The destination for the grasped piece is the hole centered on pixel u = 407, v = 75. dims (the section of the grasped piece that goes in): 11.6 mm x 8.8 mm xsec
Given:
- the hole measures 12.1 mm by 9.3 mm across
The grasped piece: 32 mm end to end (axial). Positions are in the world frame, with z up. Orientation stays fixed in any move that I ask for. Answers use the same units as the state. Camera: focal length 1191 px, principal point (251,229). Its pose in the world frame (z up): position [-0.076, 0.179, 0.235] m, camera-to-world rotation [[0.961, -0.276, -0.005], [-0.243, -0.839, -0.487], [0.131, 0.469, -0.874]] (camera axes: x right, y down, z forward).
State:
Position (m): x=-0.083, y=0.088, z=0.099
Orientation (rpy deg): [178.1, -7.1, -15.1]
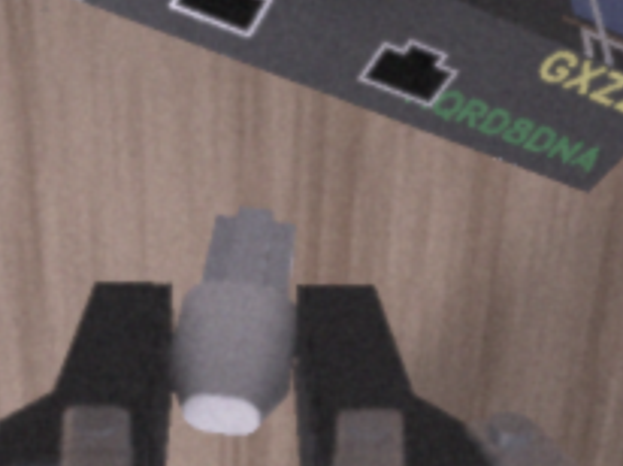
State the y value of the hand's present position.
0.088

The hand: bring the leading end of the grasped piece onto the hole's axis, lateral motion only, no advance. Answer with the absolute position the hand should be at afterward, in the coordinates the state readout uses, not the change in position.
x=-0.060, y=0.087, z=0.104
